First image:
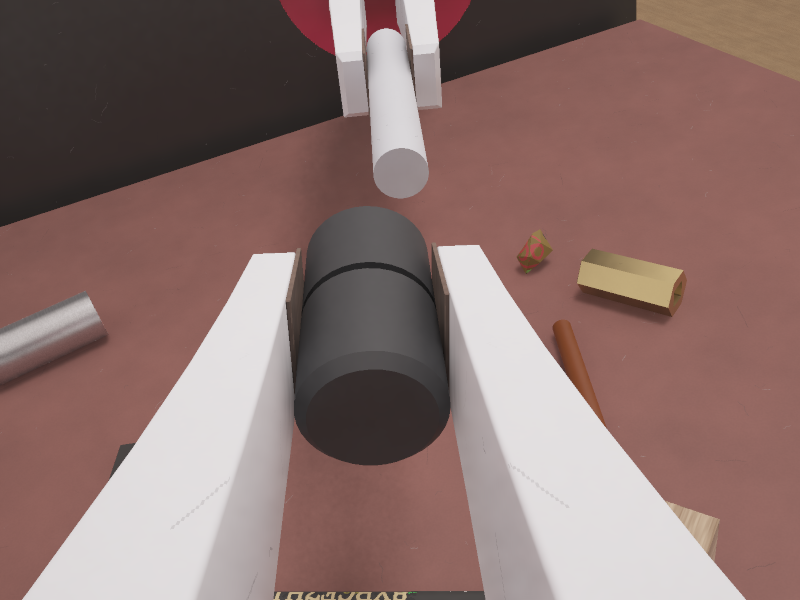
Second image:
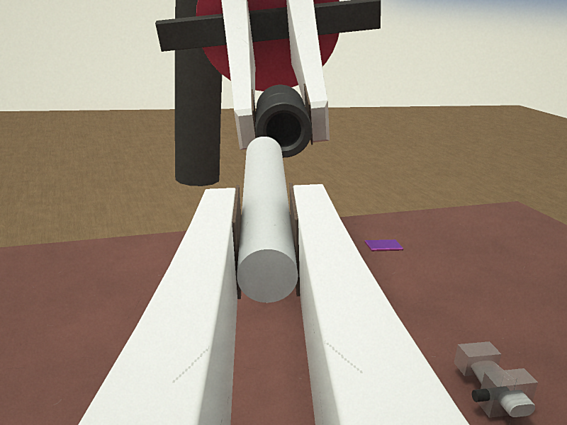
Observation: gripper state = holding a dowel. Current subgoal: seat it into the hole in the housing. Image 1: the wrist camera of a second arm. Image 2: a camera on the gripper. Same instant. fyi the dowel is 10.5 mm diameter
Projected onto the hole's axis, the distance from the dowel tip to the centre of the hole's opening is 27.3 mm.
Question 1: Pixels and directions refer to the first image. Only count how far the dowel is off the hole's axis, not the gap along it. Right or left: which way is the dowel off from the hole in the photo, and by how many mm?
Right, 6.9 mm
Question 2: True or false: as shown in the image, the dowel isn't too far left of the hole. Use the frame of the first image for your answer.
True
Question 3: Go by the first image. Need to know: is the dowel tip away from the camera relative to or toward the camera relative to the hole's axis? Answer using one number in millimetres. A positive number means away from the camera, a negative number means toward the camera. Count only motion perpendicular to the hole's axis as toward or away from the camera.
-0.6
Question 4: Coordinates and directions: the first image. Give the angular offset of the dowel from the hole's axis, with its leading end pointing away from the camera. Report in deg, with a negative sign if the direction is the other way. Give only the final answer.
0
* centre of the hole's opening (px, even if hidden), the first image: [367, 258]
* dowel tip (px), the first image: [401, 173]
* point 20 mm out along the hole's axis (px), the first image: [365, 197]
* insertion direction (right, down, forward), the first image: [0.05, 0.59, -0.81]
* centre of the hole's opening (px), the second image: [283, 130]
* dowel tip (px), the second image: [264, 153]
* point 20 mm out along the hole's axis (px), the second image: [286, 147]
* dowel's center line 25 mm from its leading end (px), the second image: [264, 182]
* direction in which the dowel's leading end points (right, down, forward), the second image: [-0.04, -0.39, 0.92]
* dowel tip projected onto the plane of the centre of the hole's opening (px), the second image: [263, 130]
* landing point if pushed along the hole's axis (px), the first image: [410, 251]
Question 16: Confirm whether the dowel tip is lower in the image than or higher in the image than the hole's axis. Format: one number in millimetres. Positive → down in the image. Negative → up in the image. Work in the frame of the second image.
-0.2
